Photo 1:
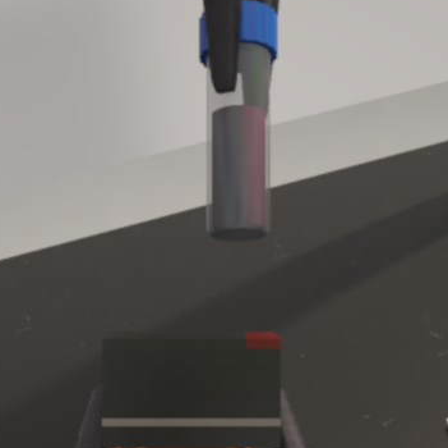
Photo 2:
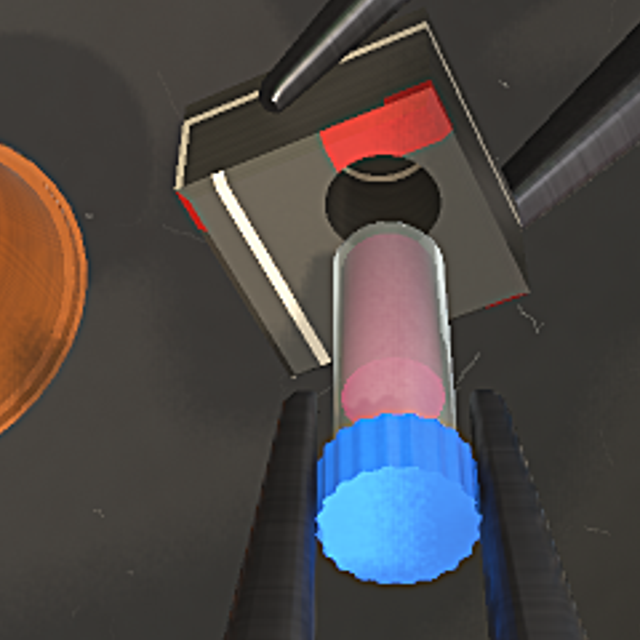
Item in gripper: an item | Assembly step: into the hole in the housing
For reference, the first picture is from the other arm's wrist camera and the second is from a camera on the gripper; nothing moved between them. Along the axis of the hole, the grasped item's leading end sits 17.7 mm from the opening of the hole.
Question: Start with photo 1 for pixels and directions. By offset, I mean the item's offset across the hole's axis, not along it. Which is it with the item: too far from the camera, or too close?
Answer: Too close to the camera, 1.7 mm.

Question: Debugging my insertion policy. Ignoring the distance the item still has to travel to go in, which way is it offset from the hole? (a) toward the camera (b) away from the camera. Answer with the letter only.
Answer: a

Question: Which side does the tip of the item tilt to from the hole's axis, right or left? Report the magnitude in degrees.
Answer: 0 degrees
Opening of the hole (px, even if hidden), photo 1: (213, 337)
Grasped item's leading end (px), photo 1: (238, 234)
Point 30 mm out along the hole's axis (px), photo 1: (213, 168)
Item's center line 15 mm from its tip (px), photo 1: (238, 149)
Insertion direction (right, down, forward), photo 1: [0.00, 1.00, -0.01]
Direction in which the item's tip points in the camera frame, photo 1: [0.00, 1.00, -0.01]
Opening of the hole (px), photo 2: (382, 204)
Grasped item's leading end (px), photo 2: (387, 263)
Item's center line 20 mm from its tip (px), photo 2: (393, 391)
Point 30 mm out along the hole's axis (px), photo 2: (389, 378)
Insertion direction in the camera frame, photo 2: [0.01, -0.64, 0.77]
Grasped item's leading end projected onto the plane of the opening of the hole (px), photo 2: (384, 167)
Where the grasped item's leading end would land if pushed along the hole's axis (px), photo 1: (238, 336)

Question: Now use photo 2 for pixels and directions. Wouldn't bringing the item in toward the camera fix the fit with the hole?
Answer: No

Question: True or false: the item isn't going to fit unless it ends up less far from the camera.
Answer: False
